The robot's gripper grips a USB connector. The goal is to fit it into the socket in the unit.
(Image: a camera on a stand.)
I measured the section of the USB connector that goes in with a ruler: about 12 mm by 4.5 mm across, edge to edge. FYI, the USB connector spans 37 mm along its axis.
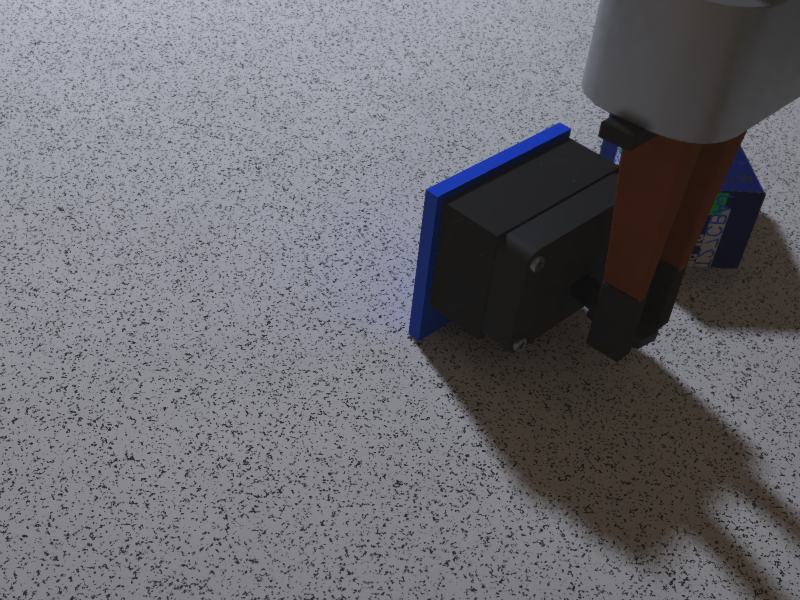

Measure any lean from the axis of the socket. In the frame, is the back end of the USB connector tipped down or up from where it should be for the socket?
down

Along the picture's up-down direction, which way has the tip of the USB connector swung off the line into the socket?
Upward

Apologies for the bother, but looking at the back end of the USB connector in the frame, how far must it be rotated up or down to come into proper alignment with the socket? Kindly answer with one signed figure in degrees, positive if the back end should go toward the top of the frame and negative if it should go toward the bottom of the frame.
+6°
